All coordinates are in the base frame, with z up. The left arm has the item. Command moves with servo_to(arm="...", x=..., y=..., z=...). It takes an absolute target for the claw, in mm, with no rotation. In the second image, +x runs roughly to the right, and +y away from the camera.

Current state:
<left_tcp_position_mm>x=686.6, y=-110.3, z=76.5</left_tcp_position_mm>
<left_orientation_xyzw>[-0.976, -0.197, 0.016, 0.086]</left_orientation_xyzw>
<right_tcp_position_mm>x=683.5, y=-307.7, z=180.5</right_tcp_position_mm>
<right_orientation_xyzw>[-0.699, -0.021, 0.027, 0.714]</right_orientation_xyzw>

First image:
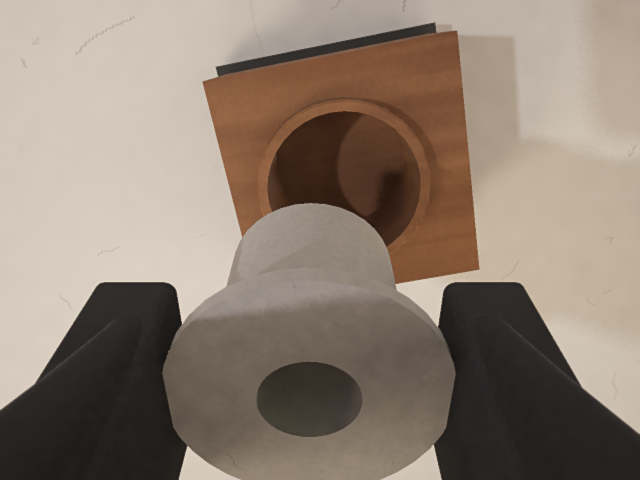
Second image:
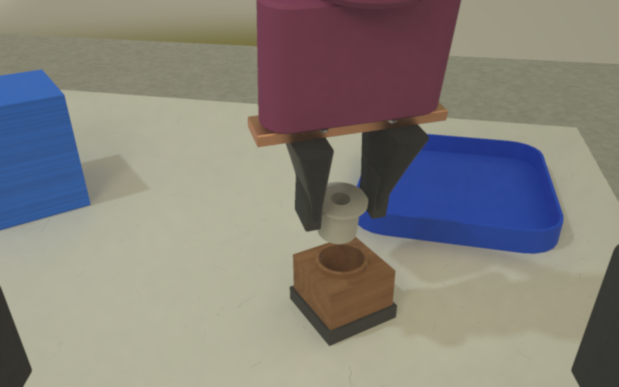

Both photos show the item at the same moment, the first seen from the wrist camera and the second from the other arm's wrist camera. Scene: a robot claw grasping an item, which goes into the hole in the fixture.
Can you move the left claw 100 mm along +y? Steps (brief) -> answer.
Now at x=686.6, y=-110.3, z=76.5
Move by x=0.0, y=100.0, z=0.0
x: 686.6 + 0.0 = 686.6
y: -110.3 + 100.0 = -10.3
z: 76.5 + 0.0 = 76.5
So: servo_to(arm="left", x=686.6, y=-10.3, z=76.5)

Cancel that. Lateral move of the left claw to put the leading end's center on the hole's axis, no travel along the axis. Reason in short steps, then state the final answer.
Now at x=686.6, y=-110.3, z=76.5
Move by x=2.8, y=7.4, z=0.0
x: 686.6 + 2.8 = 689.4
y: -110.3 + 7.4 = -102.9
z: 76.5 + 0.0 = 76.5
So: servo_to(arm="left", x=689.4, y=-102.9, z=76.5)
